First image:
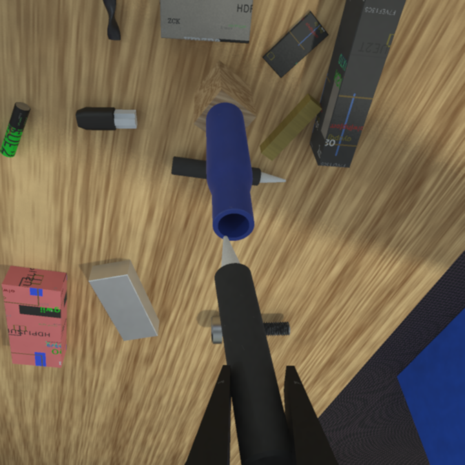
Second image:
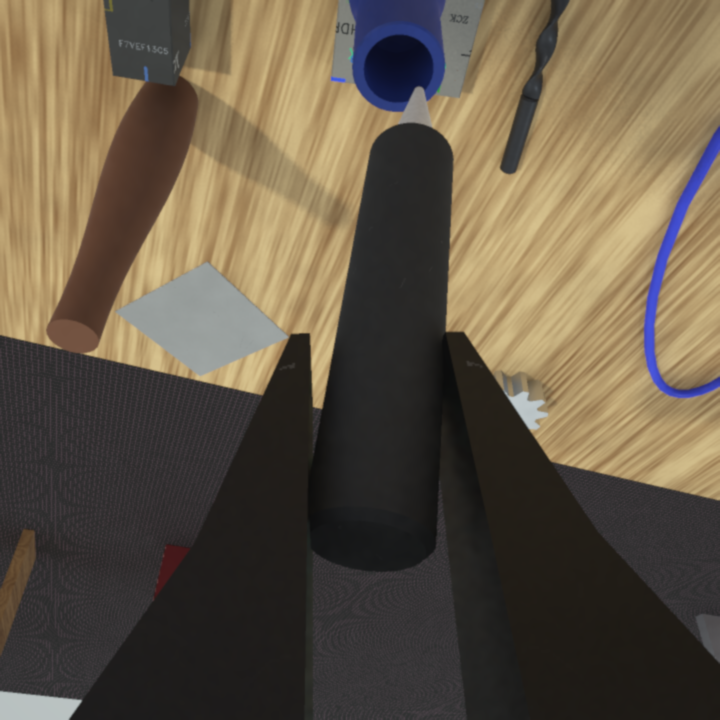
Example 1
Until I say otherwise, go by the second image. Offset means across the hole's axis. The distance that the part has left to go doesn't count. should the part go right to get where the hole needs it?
no
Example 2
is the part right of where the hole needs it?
yes
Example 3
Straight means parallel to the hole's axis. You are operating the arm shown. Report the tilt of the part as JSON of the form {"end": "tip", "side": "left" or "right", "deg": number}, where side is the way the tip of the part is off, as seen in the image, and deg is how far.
{"end": "tip", "side": "right", "deg": 5}
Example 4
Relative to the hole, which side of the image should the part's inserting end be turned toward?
Left
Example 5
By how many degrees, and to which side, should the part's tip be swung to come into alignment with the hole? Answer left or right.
5 degrees, left
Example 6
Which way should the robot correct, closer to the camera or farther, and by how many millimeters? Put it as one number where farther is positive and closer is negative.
-0.6 mm
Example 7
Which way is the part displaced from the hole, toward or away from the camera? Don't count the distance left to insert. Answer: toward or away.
away
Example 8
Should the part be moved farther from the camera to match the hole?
No
